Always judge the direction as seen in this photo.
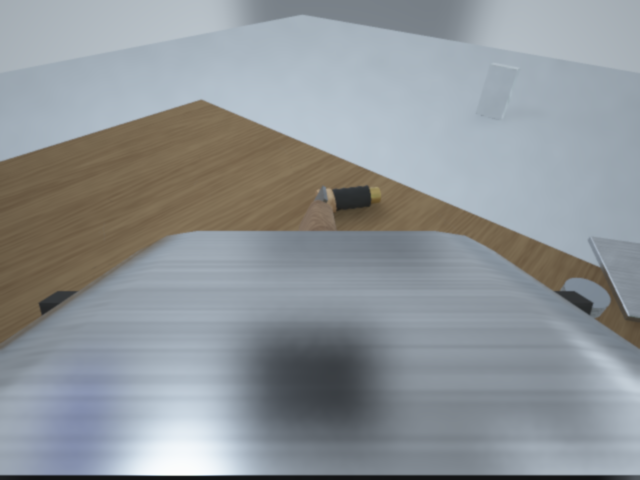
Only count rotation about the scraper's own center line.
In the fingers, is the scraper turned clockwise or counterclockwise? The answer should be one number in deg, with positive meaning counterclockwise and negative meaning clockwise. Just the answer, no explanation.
-28
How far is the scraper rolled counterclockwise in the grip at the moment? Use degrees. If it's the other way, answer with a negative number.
-28
